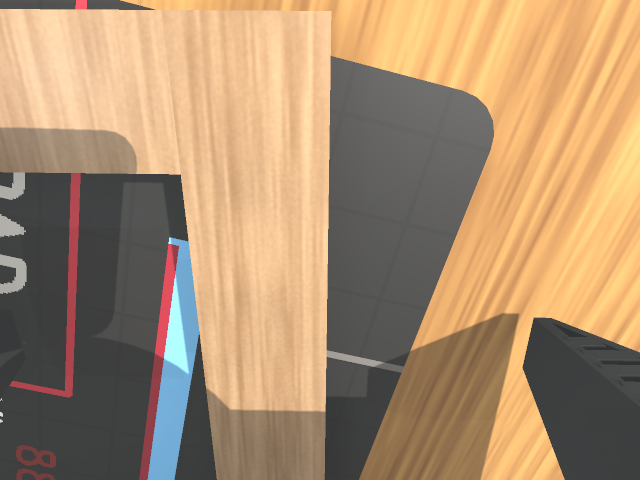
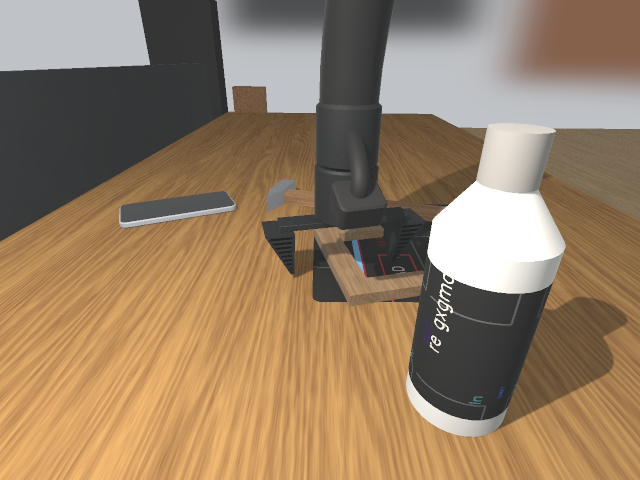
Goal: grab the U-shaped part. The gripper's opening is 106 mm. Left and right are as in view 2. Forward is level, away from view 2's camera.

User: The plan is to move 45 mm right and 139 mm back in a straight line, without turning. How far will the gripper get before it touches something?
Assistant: About 30 mm
